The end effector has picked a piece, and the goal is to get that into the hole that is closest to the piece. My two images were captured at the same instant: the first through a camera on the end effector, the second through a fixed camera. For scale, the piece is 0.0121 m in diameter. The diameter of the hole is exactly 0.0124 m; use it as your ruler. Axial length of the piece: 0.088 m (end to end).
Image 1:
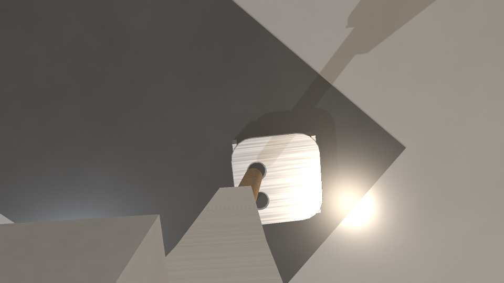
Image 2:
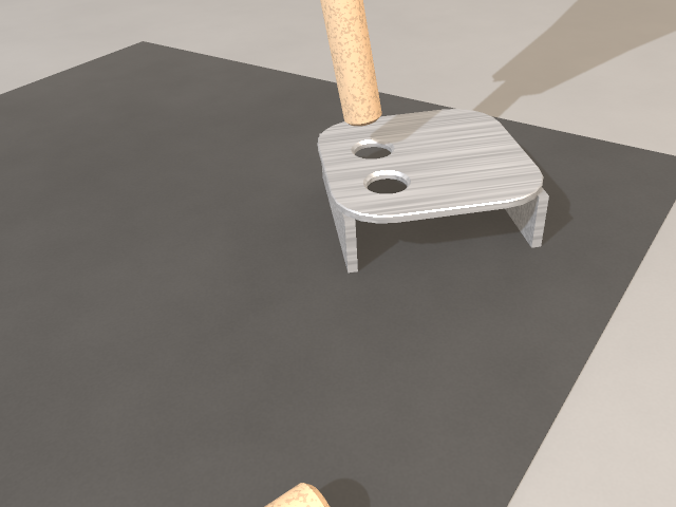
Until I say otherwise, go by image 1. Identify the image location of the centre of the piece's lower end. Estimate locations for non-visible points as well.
(253,176)
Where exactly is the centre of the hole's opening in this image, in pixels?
(256,171)
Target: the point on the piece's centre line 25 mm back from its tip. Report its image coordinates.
(250,185)
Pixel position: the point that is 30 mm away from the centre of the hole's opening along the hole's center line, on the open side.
(259,183)
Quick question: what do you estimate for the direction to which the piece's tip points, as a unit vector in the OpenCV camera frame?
[0.09, -0.11, 0.99]
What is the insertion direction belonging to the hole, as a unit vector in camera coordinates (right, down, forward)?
[-0.04, -0.17, 0.98]
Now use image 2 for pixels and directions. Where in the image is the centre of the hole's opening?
(372,148)
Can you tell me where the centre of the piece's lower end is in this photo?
(363,120)
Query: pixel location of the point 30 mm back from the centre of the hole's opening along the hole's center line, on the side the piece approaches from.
(370,58)
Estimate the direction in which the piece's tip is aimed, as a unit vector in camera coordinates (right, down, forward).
[0.19, 0.82, 0.54]
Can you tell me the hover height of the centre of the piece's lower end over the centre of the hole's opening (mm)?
11 mm
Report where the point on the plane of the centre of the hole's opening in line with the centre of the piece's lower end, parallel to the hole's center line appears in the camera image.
(364,150)
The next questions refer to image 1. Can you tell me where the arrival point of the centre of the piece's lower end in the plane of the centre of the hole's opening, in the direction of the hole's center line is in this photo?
(252,172)
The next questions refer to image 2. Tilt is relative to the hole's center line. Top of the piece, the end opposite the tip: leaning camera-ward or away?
Away
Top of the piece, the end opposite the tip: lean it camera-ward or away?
Camera-ward
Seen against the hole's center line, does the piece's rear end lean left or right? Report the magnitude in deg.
Left, 8°
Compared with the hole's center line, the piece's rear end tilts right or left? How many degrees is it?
Left, 8°
